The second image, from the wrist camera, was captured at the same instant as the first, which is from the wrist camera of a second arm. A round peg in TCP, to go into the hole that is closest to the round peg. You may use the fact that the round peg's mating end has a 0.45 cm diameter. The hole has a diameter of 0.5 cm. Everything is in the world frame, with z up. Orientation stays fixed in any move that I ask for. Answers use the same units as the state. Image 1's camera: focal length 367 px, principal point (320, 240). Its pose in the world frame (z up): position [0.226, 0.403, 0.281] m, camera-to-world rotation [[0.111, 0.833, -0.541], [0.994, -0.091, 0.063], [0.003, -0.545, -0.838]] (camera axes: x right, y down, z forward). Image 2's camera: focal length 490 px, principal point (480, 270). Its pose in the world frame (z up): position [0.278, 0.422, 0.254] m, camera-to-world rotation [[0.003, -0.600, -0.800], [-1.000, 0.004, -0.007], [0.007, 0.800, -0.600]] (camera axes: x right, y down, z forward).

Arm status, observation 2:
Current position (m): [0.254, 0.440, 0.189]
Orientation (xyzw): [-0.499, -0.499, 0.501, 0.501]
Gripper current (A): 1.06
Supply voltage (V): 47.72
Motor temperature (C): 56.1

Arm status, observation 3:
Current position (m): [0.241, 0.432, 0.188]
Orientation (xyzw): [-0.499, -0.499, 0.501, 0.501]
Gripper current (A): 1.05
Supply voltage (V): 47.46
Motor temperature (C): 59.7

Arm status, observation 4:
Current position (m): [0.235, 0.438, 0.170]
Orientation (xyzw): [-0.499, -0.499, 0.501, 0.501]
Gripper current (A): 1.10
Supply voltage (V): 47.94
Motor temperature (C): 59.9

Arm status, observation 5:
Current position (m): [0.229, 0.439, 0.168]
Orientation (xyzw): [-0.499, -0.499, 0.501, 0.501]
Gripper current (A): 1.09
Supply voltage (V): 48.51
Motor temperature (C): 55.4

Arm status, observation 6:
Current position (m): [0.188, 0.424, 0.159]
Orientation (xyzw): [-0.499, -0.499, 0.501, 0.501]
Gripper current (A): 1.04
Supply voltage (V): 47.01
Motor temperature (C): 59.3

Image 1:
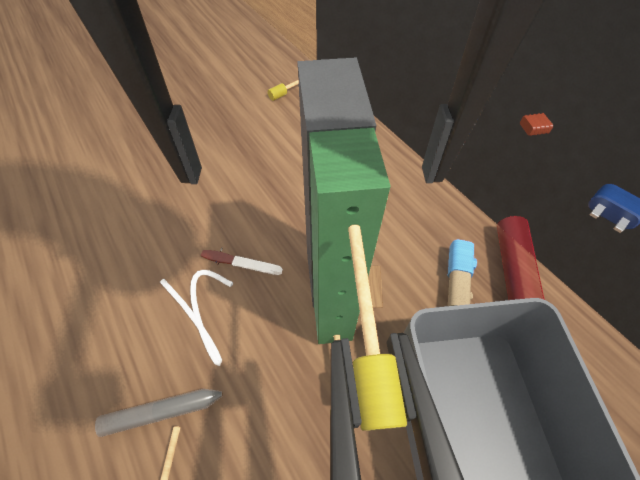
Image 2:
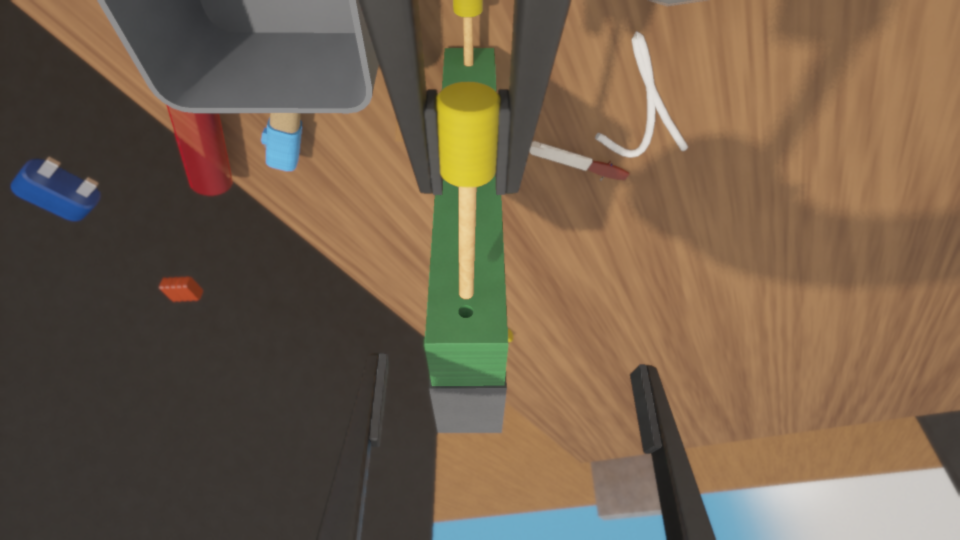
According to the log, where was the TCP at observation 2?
[0.254, 0.440, 0.189]
